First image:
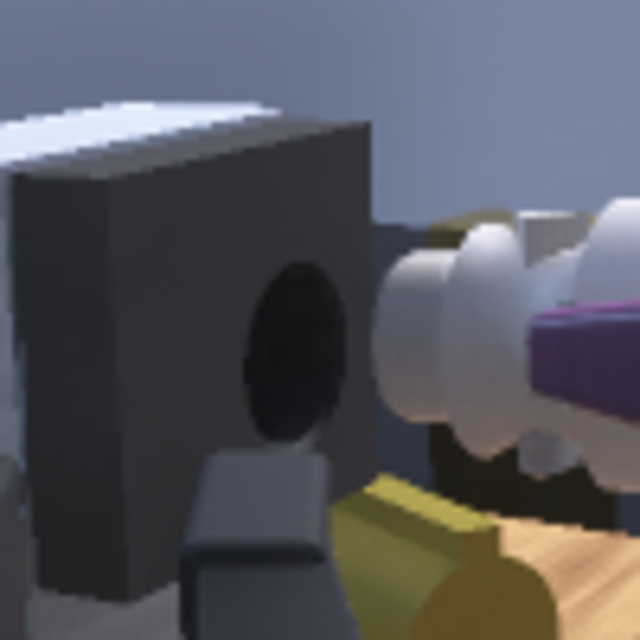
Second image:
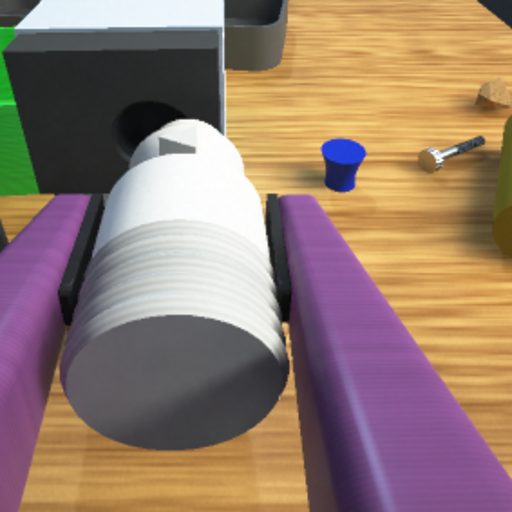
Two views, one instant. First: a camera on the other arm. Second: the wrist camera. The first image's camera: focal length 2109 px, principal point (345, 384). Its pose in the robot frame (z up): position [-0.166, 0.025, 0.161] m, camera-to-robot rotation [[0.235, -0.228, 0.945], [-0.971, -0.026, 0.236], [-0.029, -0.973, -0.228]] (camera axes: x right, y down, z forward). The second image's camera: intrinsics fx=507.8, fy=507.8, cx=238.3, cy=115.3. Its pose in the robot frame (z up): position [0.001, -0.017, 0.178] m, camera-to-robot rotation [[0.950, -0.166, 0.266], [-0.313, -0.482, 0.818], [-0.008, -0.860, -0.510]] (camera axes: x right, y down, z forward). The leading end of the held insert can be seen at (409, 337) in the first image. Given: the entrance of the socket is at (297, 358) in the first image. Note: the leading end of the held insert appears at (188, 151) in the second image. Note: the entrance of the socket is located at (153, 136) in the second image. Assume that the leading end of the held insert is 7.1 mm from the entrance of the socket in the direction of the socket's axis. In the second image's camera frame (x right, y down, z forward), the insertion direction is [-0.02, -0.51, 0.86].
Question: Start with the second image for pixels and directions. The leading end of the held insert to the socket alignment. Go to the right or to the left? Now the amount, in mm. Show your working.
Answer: Tip at (188, 151), socket at (153, 136)
Gap along the axis ≈ 7.1 mm
Pushed straight in, it lands at (190, 131)
Its miss has a component of 35.8 px to the right
Scale that way ≈ 4.83 px/mm
Offset = 35.8 / 4.83 = 7.4 mm
=> 7.4 mm left
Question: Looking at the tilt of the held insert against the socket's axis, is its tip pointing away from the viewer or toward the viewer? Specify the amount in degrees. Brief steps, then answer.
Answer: Tip at (188, 151)
30 mm back along its center line: (182, 262)
If it were straight, that would be at (175, 268)
The difference has a component of 7.3 px toward the viewer
At about 4.93 px/mm, that's 7.3 / 4.93 = 1.5 mm
Its rear end leans asin(1.5 / 30) = 3° that way, so its tip points away from the viewer
=> 3 degrees away
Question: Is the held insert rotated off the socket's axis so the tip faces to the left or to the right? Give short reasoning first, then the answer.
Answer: Tip at (188, 151)
30 mm back along its center line: (182, 262)
If it were straight, that would be at (175, 268)
The difference has a component of 5.9 px to the right
At about 6.92 px/mm, that's 5.9 / 6.92 = 0.9 mm
Its rear end leans asin(0.9 / 30) = 2° that way, so its tip points to the left
=> left
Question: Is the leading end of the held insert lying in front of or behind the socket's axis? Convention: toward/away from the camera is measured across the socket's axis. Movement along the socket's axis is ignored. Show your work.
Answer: The second image: tip at (188, 151), socket at (153, 136)
The first image: tip at (409, 337), socket at (297, 358)
Let g be the gap along the axis, d the offset away from the second image's camera, and s the offset to the right in the second image
s ≈ 7.4 mm
In the second image it looks 1.4 mm out along the axis: 0.56 g + 0.83 d - 0.05 s = 1.4
In the first image it looks 9.9 mm out along the axis: 0.85 g + 0.02 d + 0.52 s = 9.9
Solving: g = 7.2 mm, d = -2.7 mm
=> in front
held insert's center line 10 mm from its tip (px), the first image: (510, 340)
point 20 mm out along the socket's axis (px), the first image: (498, 378)
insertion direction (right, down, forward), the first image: [-0.86, -0.09, 0.50]
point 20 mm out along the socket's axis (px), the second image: (139, 198)
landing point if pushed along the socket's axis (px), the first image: (341, 331)
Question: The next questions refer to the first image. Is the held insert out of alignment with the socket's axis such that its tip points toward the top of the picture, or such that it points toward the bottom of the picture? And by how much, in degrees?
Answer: 3 degrees down
